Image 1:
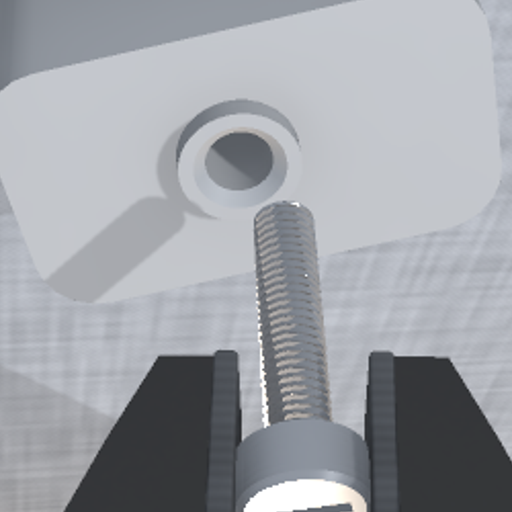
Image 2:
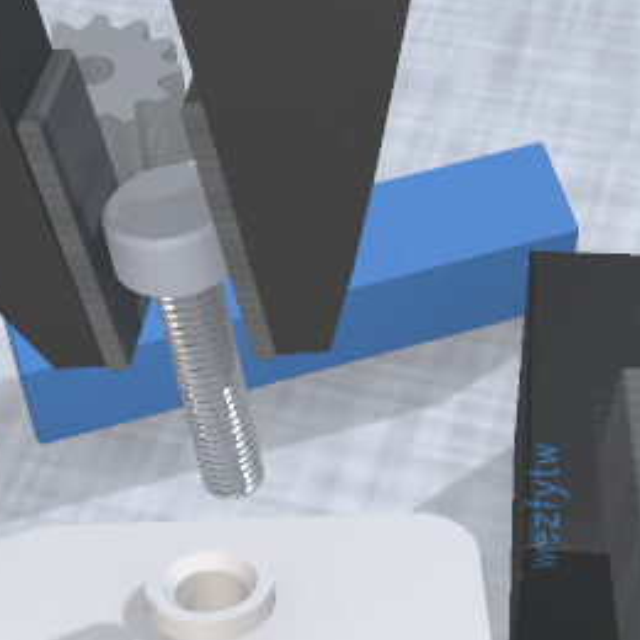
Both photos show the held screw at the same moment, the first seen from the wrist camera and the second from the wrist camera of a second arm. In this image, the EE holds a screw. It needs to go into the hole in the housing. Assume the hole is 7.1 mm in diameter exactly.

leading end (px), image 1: [283, 221]
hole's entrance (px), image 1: [240, 168]
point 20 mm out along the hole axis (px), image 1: [260, 289]
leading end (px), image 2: [234, 479]
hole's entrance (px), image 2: [209, 581]
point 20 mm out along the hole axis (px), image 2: [192, 410]
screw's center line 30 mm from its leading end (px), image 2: [174, 226]
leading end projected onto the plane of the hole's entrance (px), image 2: [242, 575]
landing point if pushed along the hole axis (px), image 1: [270, 155]

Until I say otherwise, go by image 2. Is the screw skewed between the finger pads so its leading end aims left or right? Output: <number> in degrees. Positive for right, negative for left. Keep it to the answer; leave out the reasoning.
-4

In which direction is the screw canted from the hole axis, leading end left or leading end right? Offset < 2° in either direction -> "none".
right

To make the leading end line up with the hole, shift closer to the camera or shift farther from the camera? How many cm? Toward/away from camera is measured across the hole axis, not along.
closer, 0.1 cm

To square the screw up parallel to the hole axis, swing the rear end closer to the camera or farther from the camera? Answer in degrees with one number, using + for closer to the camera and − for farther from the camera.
-10

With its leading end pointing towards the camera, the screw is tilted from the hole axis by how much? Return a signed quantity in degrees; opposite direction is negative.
-10

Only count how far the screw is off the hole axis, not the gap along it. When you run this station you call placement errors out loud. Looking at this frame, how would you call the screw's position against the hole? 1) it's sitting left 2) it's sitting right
2

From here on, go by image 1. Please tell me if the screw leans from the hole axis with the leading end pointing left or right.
right

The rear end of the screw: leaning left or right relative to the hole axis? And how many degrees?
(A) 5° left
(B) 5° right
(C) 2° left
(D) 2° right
A
